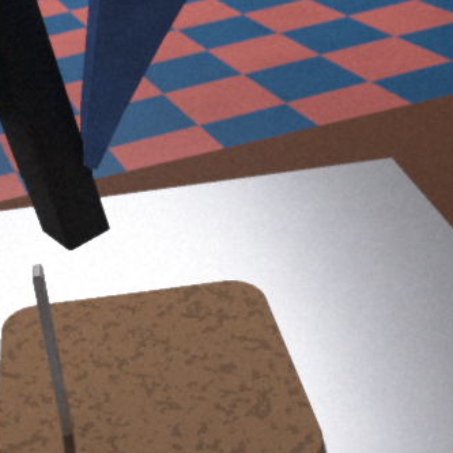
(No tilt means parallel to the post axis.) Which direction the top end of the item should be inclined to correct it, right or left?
It should be inclined to the right.

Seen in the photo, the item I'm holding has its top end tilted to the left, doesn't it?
Yes

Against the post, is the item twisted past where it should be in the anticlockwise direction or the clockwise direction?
anticlockwise

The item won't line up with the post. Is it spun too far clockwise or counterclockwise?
It's spun 27° too far counterclockwise.

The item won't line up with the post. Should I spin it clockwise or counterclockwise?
Spin it 27° clockwise.

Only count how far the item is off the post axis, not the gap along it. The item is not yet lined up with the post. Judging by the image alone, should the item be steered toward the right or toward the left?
Toward the left

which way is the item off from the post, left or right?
right

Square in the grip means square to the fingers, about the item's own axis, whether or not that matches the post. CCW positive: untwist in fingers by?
-26°

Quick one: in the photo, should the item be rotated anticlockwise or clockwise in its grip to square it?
It should be rotated clockwise in its grip.

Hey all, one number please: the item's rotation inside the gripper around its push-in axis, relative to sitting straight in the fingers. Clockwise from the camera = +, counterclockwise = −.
-26°

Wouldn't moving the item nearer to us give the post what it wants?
No

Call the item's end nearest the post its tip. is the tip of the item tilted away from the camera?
no

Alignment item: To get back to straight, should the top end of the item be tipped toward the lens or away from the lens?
The top end should be tipped 3° toward the lens.

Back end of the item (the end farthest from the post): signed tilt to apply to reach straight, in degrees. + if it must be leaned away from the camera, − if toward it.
-3°
